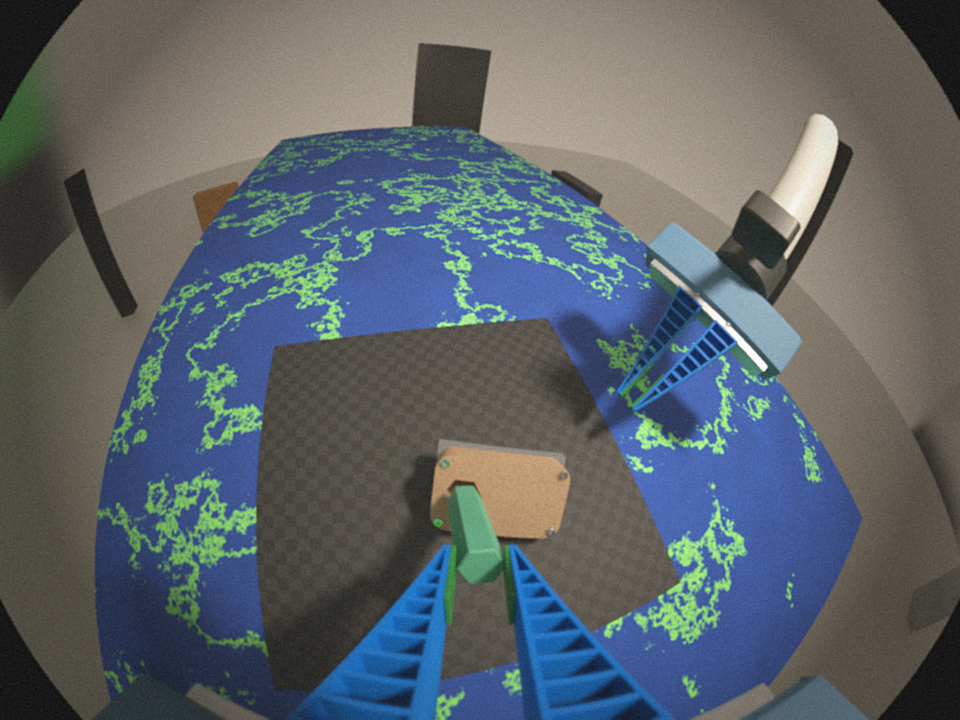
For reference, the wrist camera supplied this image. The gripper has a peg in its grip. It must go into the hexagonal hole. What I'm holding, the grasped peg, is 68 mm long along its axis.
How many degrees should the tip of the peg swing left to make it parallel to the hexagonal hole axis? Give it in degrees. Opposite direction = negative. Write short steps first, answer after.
Tip at (464, 499)
50 mm back along its center line: (475, 544)
If it were straight, that would be at (464, 544)
The difference has a component of 11.8 px right
At about 2.29 px/mm, that's 11.8 / 2.29 = 5.2 mm
Its back end leans asin(5.2 / 50) = 6° that way, so its tip points left
Answer: -6
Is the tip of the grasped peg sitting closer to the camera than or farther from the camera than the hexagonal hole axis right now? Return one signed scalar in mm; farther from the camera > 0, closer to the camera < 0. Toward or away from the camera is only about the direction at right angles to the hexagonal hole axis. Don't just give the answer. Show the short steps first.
Tip at (464, 499), hexagonal hole at (462, 495)
Gap along the axis ≈ 7.7 mm
Pushed straight in, it lands at (464, 494)
Its miss has a component of 1.7 px closer to the camera
Scale that way ≈ 1.49 px/mm
Offset = 1.7 / 1.49 = 1.1 mm
Answer: -1.1
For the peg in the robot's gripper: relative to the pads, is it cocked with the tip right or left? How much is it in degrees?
8° left
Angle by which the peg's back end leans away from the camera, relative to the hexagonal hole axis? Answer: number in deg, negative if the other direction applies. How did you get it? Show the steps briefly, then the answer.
If it were straight, the peg would be seen about 24° from end-on
It's seen about 25° from end-on
Its back end leans 25 - 24 = 1° farther from the camera, so its tip points closer to the camera
Answer: 1
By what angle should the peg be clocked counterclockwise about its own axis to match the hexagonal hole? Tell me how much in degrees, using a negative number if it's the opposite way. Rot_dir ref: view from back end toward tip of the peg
-8
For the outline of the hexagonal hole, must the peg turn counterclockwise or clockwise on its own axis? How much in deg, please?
8° clockwise
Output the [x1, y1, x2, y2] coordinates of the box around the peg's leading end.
[449, 486, 479, 511]
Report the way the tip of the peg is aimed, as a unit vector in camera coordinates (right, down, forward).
[-0.14, -0.02, 0.99]
